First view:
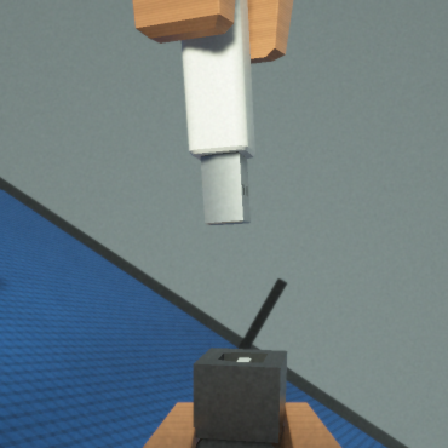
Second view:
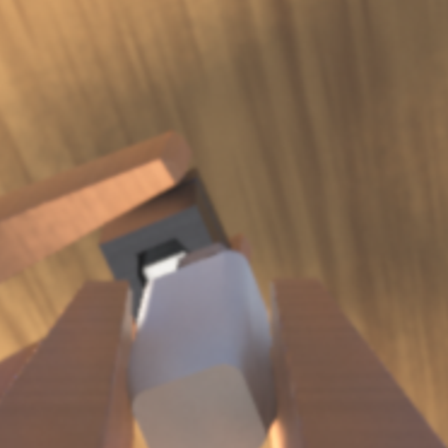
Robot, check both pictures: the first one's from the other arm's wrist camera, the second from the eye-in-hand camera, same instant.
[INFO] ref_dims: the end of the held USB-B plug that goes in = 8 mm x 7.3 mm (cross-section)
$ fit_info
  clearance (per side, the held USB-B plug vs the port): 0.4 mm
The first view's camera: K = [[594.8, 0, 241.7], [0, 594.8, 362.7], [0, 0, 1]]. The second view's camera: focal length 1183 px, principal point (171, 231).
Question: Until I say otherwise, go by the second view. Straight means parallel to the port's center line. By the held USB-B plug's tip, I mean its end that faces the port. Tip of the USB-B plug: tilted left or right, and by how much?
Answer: Right by 2°
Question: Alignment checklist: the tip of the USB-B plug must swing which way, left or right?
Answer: left
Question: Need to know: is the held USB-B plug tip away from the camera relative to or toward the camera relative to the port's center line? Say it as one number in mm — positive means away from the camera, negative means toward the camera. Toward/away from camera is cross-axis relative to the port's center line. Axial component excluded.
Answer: -7.7
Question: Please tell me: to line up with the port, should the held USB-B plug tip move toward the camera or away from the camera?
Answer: away
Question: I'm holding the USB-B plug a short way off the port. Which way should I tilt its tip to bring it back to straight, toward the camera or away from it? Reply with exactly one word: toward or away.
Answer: toward
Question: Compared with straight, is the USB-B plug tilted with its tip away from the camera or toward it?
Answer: It's tilted with its tip away from the camera.
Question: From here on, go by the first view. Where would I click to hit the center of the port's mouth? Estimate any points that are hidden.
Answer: (243, 357)
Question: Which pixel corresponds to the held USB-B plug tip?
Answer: (227, 223)
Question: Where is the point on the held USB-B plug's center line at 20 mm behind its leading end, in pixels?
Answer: (220, 109)
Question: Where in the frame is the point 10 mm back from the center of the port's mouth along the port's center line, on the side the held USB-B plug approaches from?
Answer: (244, 301)
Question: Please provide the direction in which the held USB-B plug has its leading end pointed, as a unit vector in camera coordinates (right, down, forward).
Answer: [0.06, 0.98, 0.19]
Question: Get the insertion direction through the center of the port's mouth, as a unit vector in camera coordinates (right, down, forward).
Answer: [-0.01, 0.98, 0.21]
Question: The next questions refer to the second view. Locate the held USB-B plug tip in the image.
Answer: (209, 276)
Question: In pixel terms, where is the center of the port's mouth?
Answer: (167, 269)
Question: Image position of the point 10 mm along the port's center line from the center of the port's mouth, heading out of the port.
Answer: (164, 294)
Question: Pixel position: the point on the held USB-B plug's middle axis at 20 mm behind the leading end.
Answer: (205, 326)
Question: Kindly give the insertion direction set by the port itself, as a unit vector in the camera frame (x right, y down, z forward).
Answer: [0.03, -0.30, 0.95]
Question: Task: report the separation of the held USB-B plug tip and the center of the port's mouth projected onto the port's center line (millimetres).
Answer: 23.3
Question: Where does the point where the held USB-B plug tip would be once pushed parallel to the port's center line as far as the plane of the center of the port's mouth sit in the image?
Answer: (208, 220)
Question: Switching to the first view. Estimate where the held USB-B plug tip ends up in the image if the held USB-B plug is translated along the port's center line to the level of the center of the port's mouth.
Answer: (226, 347)
